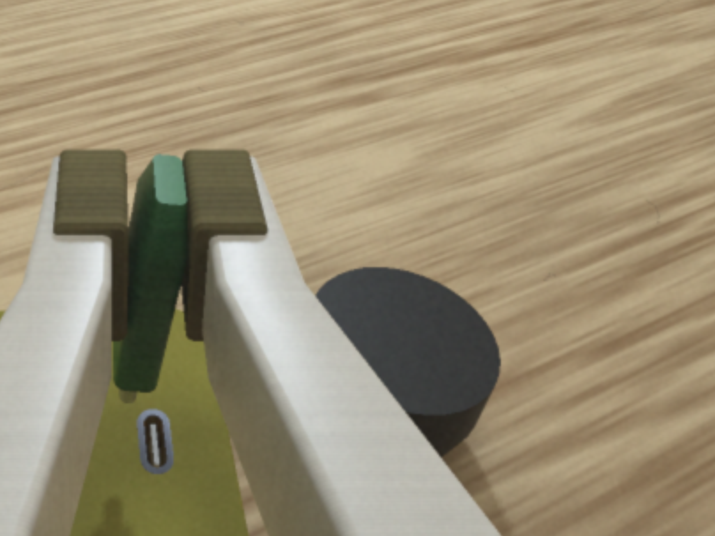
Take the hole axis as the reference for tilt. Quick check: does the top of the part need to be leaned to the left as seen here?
Yes.
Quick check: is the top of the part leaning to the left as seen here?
No.
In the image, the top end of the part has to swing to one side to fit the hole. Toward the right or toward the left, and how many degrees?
Toward the left, 7°
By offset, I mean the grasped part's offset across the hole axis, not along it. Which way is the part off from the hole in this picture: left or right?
left
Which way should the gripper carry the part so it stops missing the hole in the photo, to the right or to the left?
It should carry it to the right.
